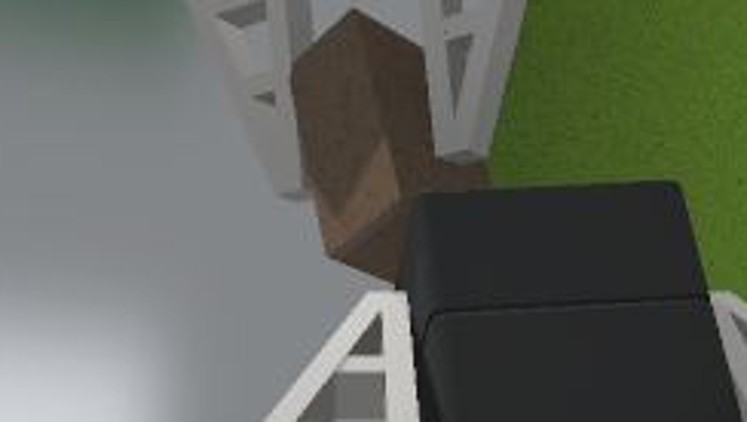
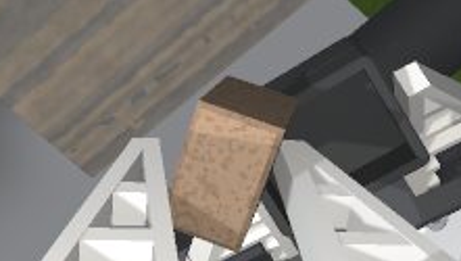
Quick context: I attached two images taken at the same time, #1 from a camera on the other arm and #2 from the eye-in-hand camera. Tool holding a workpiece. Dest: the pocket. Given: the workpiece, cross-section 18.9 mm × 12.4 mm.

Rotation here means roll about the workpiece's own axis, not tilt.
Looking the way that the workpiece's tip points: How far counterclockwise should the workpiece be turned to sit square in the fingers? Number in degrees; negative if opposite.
16
